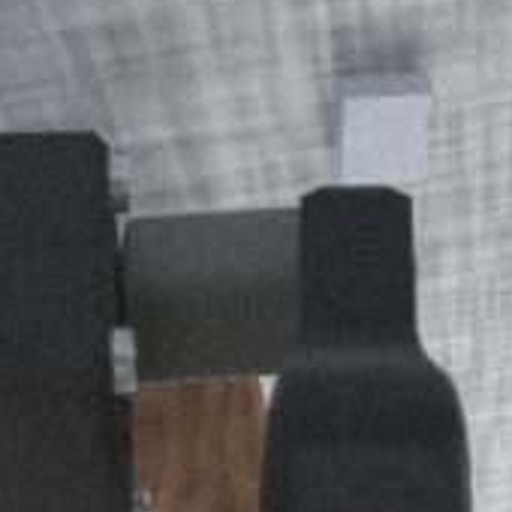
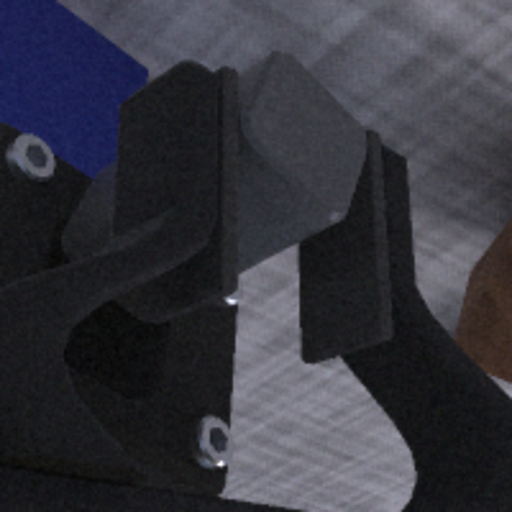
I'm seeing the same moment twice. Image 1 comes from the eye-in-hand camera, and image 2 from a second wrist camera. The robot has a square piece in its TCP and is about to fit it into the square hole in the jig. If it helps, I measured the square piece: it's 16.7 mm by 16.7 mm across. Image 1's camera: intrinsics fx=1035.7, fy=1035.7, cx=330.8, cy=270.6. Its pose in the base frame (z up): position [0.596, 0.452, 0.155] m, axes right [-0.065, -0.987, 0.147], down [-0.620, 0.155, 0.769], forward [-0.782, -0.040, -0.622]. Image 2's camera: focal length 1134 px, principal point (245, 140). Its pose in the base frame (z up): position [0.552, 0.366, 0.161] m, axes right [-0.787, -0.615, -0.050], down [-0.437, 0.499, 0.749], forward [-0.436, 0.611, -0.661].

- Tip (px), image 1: (130, 301)
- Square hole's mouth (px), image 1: (122, 363)
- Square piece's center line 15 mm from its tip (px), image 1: (251, 292)
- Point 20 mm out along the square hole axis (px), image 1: (291, 351)
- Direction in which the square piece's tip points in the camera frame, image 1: [-1.00, 0.07, -0.06]
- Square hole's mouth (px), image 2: (108, 309)
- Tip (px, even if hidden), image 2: (124, 245)
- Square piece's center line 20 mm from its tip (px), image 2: (226, 183)
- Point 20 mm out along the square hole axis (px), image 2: (224, 249)
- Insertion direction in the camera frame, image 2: [-0.73, 0.42, 0.53]
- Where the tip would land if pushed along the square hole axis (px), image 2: (118, 248)
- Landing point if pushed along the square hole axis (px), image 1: (121, 301)
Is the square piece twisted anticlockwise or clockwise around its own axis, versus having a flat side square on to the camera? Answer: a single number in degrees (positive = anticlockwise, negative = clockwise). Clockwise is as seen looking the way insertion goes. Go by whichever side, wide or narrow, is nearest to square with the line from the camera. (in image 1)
36.0
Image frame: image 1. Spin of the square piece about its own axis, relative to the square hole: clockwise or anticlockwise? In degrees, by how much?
Clockwise, 15.9°
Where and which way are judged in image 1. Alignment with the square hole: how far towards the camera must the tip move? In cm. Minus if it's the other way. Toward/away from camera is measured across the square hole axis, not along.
0.58
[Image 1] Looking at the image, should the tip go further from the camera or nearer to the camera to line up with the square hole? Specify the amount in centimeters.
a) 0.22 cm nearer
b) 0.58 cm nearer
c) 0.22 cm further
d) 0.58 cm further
b
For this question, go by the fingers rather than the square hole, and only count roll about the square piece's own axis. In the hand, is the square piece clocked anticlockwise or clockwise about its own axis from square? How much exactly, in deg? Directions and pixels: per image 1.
Clockwise, 27.2°
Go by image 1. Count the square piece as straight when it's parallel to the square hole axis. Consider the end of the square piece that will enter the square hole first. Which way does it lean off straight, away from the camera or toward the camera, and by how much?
Away from the camera, 5.7°
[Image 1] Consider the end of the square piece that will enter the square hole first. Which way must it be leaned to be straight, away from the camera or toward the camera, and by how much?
Toward the camera, 5.7°
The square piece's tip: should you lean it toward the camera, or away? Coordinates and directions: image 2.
toward
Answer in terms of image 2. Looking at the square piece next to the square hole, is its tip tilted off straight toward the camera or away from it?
Its tip is tilted off away from the camera.
